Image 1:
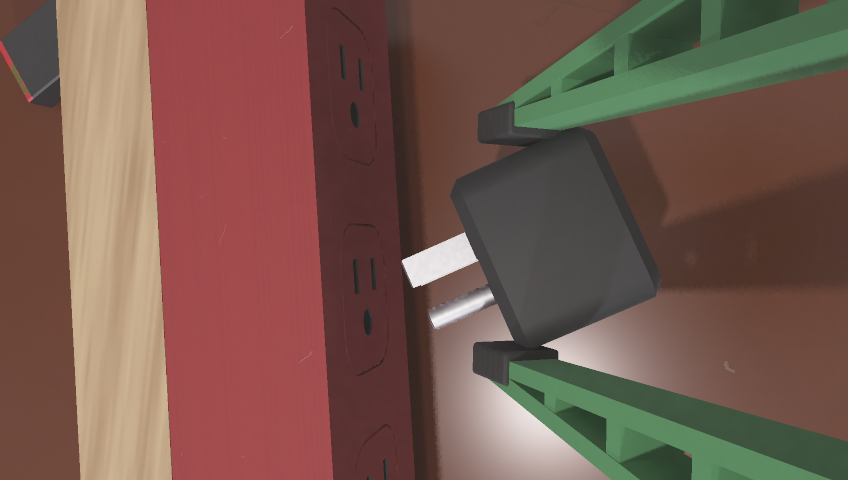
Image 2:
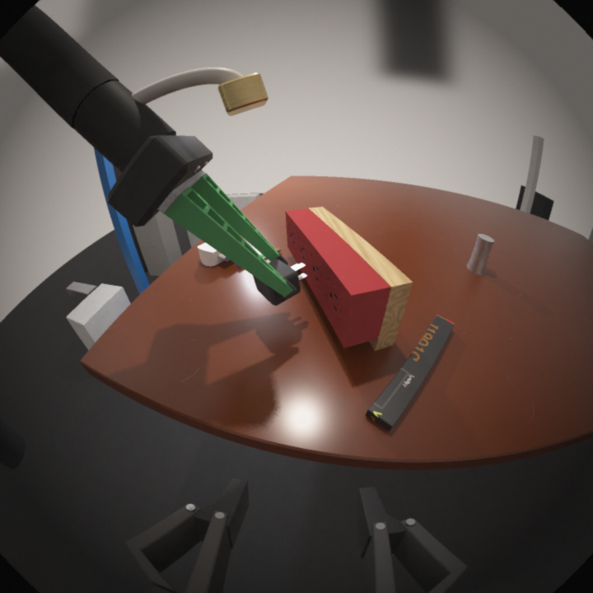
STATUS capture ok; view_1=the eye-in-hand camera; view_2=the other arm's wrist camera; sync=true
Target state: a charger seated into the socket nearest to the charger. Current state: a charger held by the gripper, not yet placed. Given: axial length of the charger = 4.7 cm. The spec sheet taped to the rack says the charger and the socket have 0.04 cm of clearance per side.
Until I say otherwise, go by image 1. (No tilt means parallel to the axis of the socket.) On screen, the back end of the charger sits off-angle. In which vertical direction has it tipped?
Up
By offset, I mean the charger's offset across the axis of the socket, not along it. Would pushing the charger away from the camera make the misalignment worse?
No
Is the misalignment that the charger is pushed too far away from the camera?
No
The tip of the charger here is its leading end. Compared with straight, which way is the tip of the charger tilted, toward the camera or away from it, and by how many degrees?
Toward the camera, 6°
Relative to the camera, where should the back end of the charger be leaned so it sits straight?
Toward the camera
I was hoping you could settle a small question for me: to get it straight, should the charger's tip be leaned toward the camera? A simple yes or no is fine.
No
